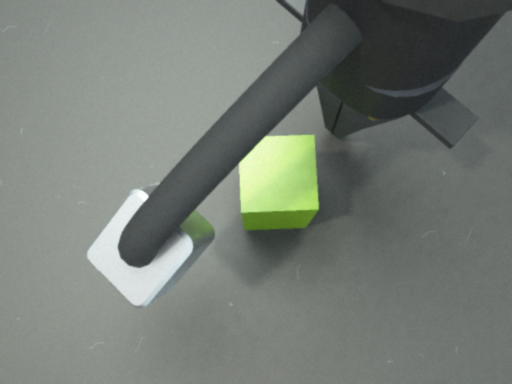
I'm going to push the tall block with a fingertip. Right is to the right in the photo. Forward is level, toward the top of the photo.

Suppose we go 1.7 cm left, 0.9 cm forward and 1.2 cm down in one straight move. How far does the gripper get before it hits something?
About 1.0 cm
